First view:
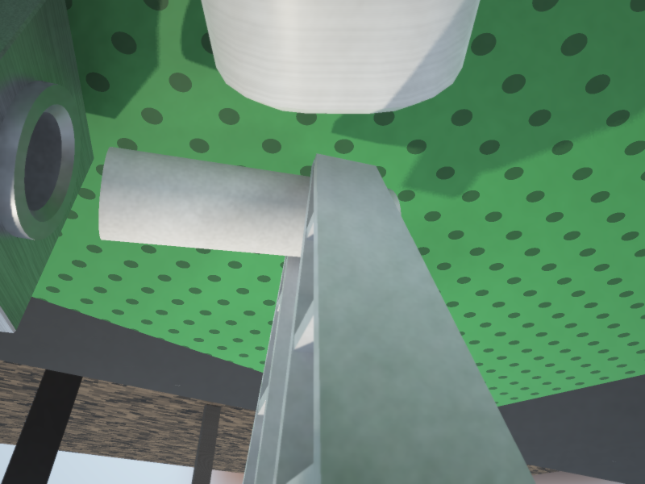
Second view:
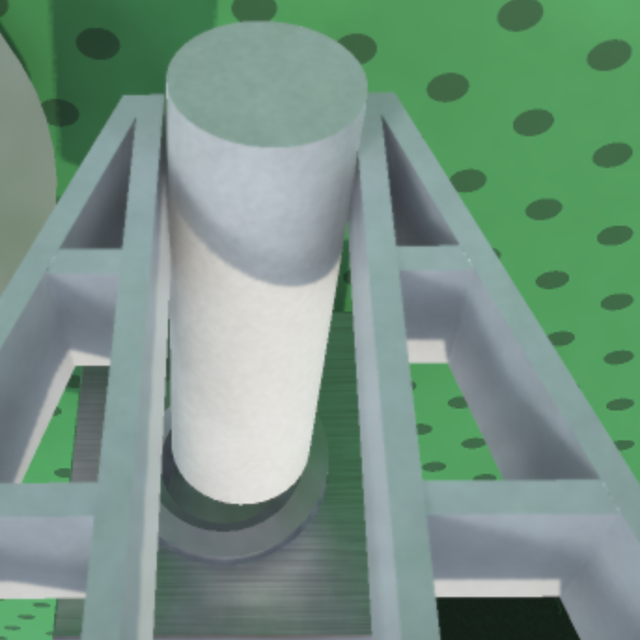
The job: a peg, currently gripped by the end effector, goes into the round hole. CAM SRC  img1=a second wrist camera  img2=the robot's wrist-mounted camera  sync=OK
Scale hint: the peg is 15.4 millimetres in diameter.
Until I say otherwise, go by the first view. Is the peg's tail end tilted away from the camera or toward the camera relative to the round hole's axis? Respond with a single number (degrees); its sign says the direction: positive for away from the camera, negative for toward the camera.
8
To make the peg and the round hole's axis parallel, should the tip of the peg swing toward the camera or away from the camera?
Away
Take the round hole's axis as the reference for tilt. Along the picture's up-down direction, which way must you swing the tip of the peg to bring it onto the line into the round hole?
Upward
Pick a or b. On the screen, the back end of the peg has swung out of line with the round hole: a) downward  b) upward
b
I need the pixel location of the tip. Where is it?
(106, 193)
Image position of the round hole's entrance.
(52, 164)
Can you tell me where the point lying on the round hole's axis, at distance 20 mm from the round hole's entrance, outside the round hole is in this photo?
(180, 187)
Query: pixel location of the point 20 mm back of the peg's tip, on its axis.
(228, 207)
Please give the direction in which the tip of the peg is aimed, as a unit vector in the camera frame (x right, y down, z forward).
[-0.94, -0.10, -0.34]
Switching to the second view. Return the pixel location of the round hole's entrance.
(225, 454)
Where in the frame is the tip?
(240, 441)
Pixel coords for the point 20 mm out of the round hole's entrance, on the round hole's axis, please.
(217, 375)
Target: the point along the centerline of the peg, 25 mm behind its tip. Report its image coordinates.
(251, 298)
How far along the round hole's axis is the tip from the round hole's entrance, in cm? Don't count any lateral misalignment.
0.86 cm
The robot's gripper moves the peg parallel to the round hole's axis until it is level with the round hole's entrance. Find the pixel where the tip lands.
(242, 472)
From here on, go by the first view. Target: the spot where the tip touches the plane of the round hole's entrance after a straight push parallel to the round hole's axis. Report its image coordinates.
(49, 183)
